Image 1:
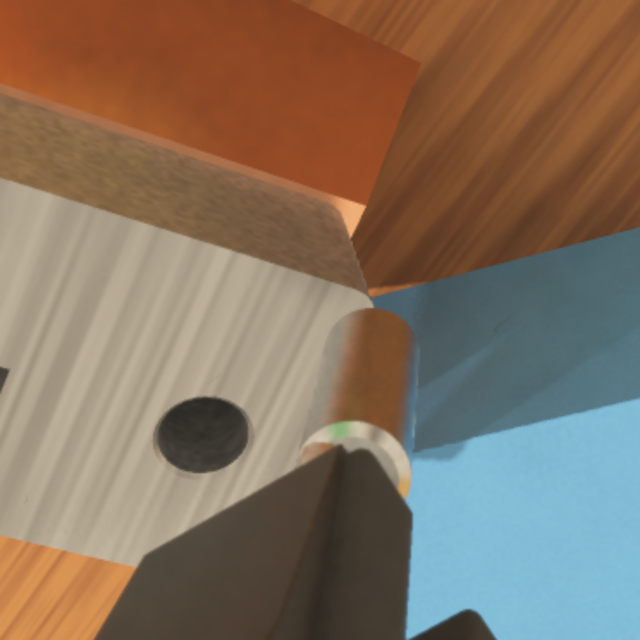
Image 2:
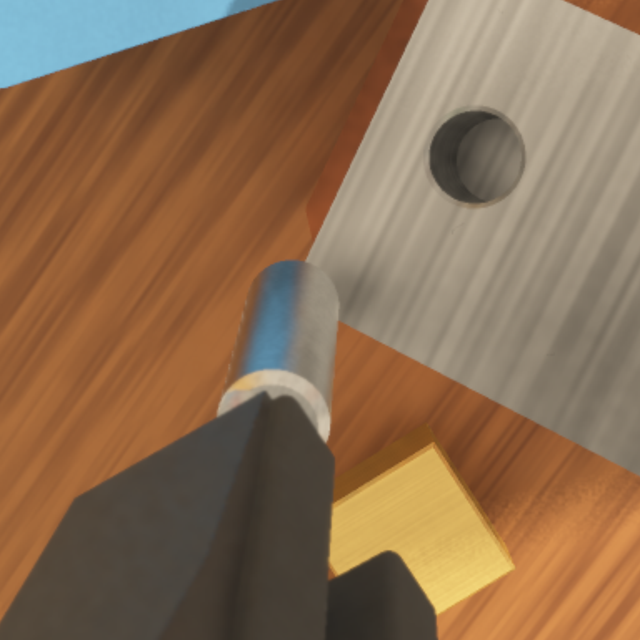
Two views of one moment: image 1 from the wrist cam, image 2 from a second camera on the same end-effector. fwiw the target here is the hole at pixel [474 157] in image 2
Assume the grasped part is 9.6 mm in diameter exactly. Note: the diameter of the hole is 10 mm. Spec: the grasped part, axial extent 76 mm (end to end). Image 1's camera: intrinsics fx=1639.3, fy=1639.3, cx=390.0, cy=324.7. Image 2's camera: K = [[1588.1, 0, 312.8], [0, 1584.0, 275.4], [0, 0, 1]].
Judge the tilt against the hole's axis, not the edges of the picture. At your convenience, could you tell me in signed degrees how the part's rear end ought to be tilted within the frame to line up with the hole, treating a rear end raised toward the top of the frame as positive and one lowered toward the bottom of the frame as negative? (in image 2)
+14°
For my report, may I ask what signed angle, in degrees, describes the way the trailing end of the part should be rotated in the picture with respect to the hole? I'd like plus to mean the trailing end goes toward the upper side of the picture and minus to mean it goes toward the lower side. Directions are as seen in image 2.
+14°
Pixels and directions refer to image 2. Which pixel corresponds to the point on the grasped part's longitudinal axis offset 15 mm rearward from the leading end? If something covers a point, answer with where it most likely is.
(285,349)
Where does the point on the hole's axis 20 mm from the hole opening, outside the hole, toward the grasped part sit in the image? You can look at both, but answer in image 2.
(441,152)
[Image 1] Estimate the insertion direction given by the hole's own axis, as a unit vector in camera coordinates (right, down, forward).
[-0.18, -0.51, 0.84]
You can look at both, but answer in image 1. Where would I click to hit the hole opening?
(203,438)
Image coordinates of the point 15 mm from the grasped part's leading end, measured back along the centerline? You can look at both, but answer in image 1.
(364,401)
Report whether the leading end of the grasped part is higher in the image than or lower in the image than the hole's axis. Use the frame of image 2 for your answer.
lower
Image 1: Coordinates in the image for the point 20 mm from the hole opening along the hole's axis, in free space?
(220,553)
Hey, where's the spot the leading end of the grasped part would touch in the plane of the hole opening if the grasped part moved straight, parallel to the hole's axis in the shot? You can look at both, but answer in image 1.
(356,302)
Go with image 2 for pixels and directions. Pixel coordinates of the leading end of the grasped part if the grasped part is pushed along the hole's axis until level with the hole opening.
(316,295)
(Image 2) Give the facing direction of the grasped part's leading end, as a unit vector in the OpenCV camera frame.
[0.04, -0.29, 0.96]
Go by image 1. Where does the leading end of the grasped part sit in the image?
(372,350)
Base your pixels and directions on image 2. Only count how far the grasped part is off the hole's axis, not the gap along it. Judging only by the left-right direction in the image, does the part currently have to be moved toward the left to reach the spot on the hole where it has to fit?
No
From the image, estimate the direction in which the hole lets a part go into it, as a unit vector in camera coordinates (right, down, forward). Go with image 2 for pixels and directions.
[0.25, -0.05, 0.97]
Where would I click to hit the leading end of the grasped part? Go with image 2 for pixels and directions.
(293,301)
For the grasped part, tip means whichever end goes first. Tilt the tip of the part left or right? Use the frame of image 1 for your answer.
Left
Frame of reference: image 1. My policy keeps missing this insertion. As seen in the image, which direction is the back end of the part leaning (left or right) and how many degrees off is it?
Left, 10 degrees
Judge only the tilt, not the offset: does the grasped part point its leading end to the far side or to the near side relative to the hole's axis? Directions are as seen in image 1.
far side
